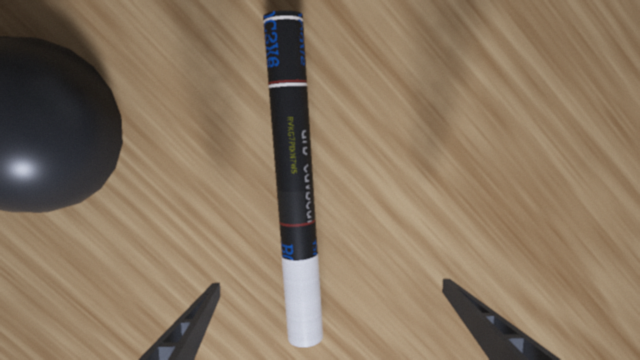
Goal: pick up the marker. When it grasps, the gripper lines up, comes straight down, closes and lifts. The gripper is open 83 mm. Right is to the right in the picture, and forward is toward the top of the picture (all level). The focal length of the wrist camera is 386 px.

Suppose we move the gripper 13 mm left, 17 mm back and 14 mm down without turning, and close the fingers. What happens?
The fingers miss it, and close on air.

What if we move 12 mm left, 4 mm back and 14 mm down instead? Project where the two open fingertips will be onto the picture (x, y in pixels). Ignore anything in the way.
(199, 284) and (402, 280)
